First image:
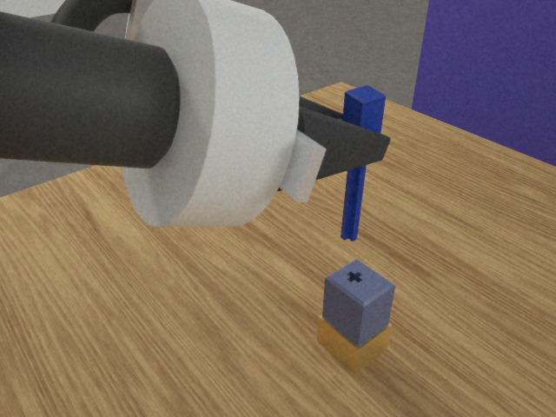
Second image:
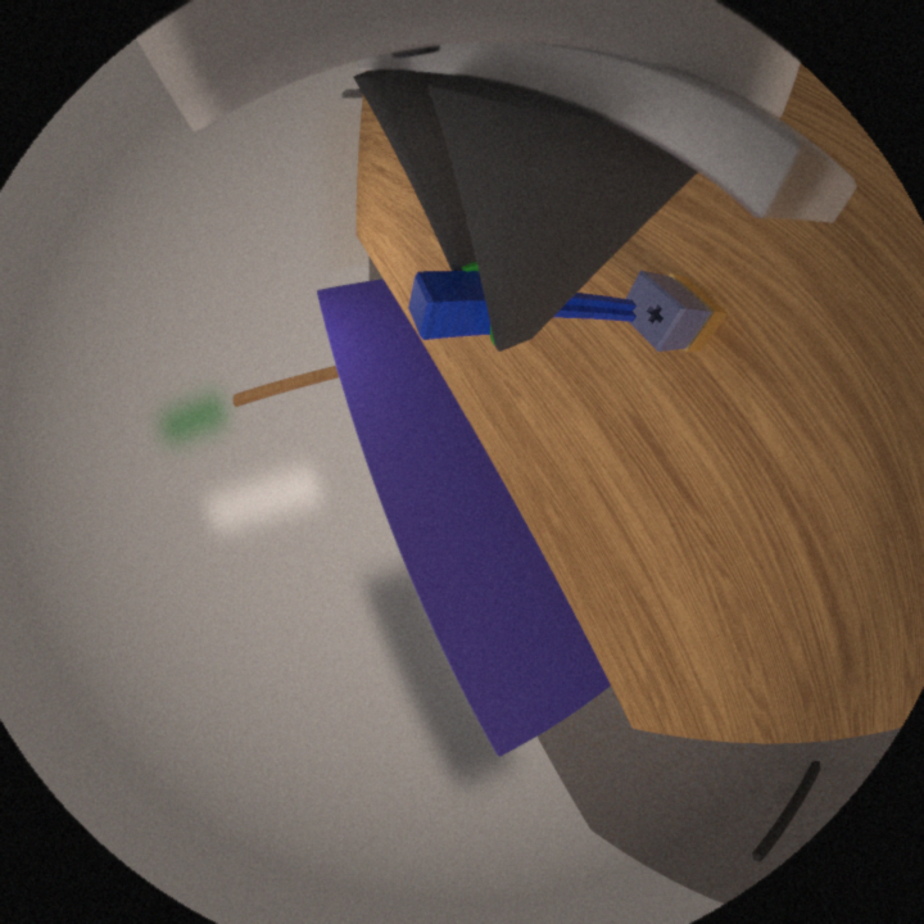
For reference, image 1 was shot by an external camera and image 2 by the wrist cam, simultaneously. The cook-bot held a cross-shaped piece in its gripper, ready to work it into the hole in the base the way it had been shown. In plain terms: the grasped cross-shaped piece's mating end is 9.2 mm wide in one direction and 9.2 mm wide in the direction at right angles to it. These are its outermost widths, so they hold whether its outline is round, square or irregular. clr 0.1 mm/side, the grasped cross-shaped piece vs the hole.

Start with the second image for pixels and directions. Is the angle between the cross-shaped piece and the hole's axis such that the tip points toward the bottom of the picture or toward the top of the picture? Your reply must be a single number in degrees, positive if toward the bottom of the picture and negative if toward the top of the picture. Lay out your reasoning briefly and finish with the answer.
Tip at (629, 310)
50 mm back along its center line: (530, 303)
If it were straight, that would be at (532, 312)
The difference has a component of 9.2 px toward the top of the picture
At about 3.27 px/mm, that's 9.2 / 3.27 = 2.8 mm
Its back end leans asin(2.8 / 50) = 3° that way, so its tip points toward the bottom of the picture
=> 3
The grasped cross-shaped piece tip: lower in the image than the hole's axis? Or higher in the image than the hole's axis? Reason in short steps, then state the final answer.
Tip at (629, 310), hole at (654, 314)
Gap along the axis ≈ 29.3 mm
Pushed straight in, it lands at (664, 312)
Its miss has a component of 2.4 px toward the top of the picture
Scale that way ≈ 2.14 px/mm
Offset = 2.4 / 2.14 = 1.1 mm
=> higher
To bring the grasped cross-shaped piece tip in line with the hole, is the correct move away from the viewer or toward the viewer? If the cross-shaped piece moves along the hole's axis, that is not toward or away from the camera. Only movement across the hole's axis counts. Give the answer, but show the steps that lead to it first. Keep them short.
The second image: tip at (629, 310), hole at (654, 314)
The first image: tip at (349, 236), hole at (354, 276)
Let g be the gap along the axis, d the offset away from the second image's camera, and s the offset downward in the second image
s ≈ -1.1 mm
In the second image it looks 10.4 mm out along the axis: 0.51 g + 0.86 d + 0.01 s = 10.4
In the first image it looks 21.0 mm out along the axis: 0.74 g - 0.02 d + 0.67 s = 21.0
Solving: g = 29.2 mm, d = -5.2 mm
=> away
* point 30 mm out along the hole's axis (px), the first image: (359, 235)
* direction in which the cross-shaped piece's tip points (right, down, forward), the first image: [0.01, 0.78, 0.63]
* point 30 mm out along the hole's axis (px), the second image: (617, 313)
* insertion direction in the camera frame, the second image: [0.90, -0.28, 0.34]
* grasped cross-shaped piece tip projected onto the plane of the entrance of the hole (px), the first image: (344, 276)
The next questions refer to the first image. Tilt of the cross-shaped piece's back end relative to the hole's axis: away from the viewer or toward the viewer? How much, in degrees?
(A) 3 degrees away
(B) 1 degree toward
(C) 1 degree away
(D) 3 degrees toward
D
